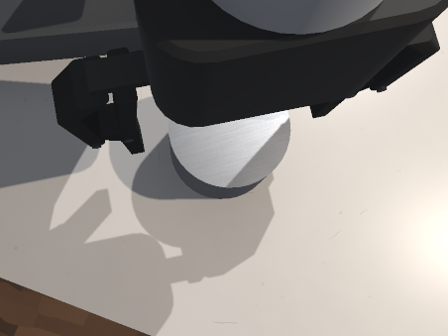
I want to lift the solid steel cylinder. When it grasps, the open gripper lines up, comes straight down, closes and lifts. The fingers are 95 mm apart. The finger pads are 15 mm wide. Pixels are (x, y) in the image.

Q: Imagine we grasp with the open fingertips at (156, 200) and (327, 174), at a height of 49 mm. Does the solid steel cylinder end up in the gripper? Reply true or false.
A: false
